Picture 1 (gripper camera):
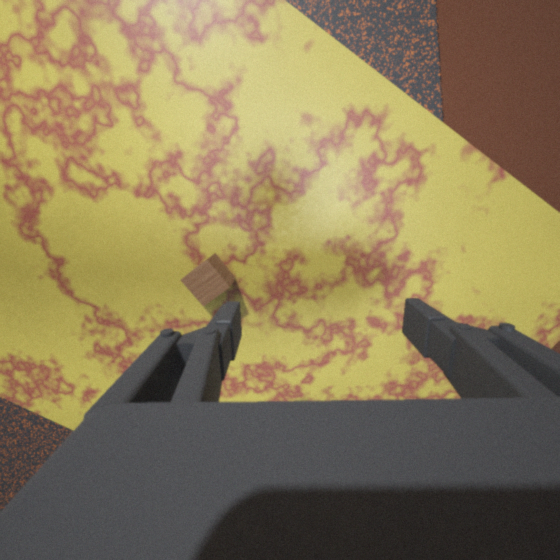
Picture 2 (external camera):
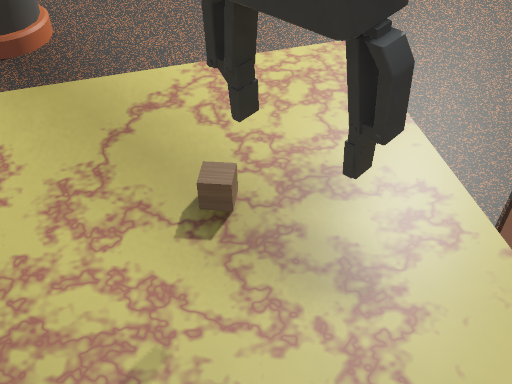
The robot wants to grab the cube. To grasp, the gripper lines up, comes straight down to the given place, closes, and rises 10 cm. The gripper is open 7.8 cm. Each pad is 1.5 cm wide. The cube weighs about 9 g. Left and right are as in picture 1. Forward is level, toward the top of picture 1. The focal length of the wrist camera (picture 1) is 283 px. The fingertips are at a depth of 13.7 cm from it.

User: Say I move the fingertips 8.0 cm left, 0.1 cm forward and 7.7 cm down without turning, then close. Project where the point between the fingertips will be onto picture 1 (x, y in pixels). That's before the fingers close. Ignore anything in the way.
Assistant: (200, 273)

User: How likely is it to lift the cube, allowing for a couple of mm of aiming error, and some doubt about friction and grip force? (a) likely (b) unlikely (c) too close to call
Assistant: a
